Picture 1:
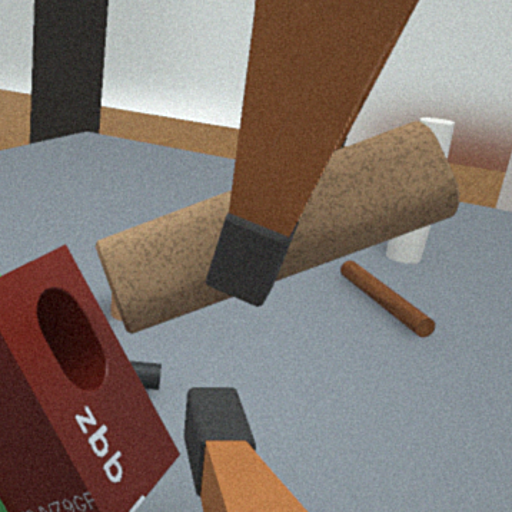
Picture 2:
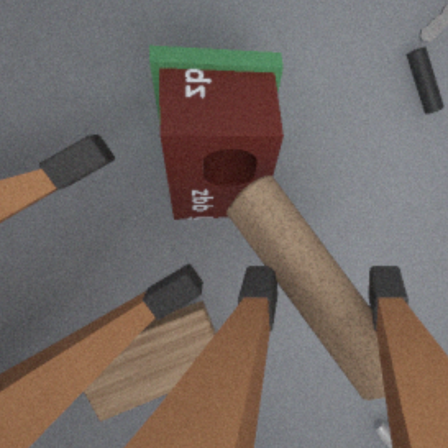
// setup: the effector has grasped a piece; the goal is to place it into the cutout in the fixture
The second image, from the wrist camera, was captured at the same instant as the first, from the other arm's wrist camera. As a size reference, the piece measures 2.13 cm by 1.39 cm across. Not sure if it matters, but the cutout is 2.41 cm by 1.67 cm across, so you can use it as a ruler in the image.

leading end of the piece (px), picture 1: (110, 288)
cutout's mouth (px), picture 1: (73, 338)
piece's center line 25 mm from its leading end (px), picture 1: (222, 247)
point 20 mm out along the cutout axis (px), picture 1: (144, 305)
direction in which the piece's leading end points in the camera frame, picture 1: [-0.94, 0.35, 0.07]
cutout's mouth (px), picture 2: (229, 169)
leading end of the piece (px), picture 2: (247, 193)
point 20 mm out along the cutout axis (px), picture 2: (234, 226)
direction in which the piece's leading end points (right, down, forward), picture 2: [-0.60, -0.80, 0.05]
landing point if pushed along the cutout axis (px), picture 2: (244, 160)
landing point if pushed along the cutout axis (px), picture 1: (70, 308)

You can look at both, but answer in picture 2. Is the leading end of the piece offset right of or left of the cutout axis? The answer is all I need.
right

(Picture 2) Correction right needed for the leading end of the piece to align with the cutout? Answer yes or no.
no

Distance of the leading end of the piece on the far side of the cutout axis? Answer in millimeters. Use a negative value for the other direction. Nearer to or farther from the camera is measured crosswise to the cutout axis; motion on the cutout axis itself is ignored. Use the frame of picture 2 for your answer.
-5.3

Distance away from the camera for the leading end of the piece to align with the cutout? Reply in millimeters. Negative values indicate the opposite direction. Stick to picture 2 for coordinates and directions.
5.3

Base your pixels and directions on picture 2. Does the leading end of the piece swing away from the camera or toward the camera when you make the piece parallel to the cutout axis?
away

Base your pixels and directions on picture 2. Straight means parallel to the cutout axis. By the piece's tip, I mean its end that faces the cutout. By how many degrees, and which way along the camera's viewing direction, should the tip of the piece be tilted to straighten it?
13° away from the camera

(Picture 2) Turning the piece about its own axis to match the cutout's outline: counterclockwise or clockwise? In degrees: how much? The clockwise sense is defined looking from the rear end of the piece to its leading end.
counterclockwise, 16 degrees

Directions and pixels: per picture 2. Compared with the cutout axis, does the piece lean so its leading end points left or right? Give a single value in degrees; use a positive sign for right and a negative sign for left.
-30

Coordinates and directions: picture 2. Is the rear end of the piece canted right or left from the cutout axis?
right
